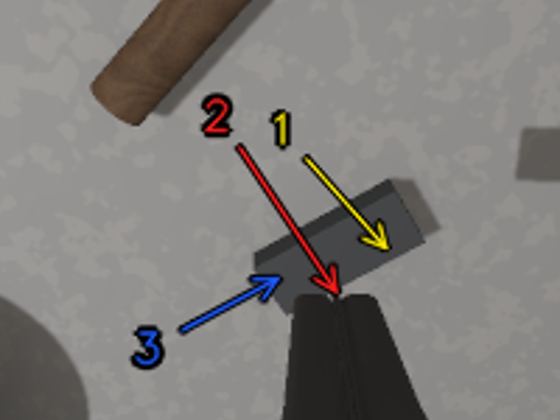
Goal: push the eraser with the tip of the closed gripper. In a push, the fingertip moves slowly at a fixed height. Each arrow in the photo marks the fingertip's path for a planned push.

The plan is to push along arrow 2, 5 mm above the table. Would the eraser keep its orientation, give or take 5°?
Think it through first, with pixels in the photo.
The push goes from (239, 147) to (335, 291).
In the photo, it goes mostly down.
The center of mass is at (336, 247).
The push's line passes left of the center of mass.
Pushing down, left of the center of mass, turns it counterclockwise.
Answer: No.
